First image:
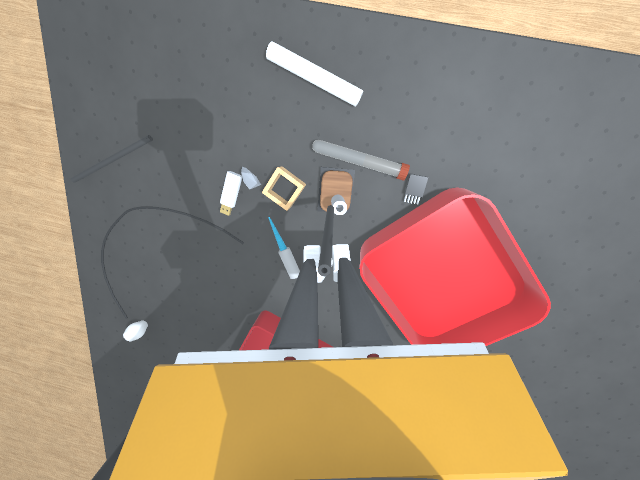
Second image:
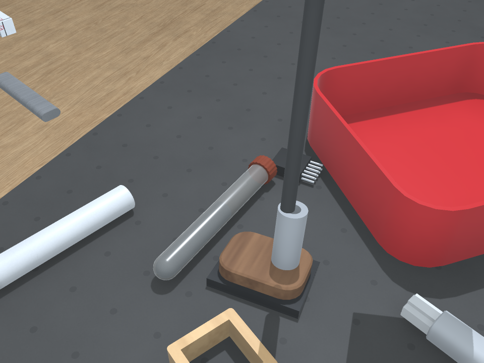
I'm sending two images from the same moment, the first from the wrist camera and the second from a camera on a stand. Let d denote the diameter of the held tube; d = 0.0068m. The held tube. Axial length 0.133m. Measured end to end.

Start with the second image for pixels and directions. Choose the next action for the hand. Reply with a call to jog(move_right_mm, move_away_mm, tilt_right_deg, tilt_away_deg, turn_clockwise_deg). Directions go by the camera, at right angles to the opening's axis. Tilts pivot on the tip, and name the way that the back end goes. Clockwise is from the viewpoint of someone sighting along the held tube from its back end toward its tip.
jog(2.6, 9.2, 1, 4, 0)
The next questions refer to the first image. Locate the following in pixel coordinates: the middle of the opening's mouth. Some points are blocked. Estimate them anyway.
(339, 208)
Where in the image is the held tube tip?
(330, 208)
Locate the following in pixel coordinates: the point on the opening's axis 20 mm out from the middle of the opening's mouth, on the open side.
(341, 213)
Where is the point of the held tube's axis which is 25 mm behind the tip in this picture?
(330, 215)
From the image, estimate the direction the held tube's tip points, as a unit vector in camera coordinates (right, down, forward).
[0.05, -0.34, 0.94]
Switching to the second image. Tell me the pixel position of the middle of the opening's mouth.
(293, 209)
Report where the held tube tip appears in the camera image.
(287, 208)
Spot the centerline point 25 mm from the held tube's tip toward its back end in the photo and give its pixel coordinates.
(293, 164)
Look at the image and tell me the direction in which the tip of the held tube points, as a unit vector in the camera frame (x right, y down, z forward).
[-0.04, 0.79, 0.61]
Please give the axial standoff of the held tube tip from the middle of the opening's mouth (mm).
7
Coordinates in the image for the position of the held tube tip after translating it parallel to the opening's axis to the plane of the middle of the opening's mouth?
(285, 219)
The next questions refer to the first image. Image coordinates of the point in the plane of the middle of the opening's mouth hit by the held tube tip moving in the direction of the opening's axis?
(330, 207)
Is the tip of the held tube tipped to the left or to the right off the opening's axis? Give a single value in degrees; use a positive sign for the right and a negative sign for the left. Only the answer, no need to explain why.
+4
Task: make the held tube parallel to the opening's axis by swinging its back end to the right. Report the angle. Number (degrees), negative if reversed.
+4
